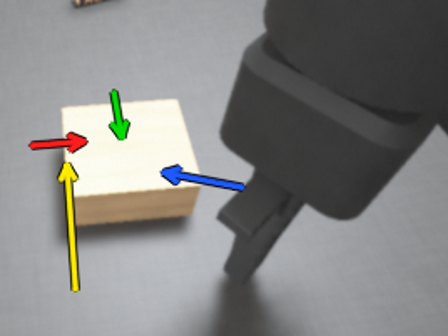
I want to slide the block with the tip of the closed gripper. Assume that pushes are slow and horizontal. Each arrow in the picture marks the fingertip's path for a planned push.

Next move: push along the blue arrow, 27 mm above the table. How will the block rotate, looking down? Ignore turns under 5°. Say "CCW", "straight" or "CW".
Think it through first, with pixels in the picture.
The push goes from [241, 187] to [164, 172].
In the picture, it goes mostly left.
The center of mass is at [126, 160]. Projected to the push's height, it's at [126, 149].
The push's line passes below the center of mass.
Pushing left, below the center of mass, turns it clockwise.
Answer: CW
